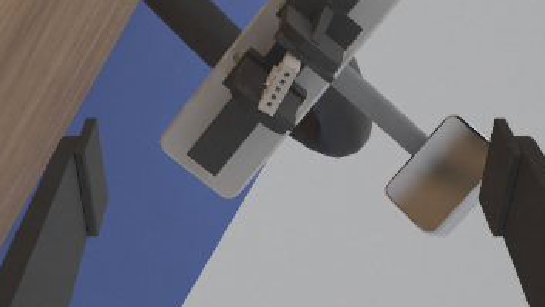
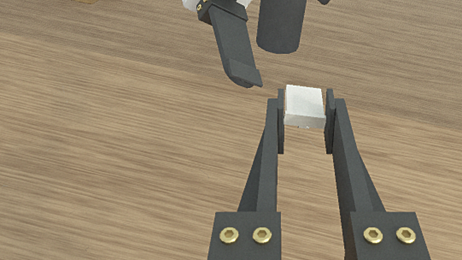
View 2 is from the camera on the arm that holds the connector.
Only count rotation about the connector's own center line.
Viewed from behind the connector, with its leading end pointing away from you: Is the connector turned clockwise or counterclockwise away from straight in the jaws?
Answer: clockwise

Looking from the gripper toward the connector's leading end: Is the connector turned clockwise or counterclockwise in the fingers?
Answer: clockwise
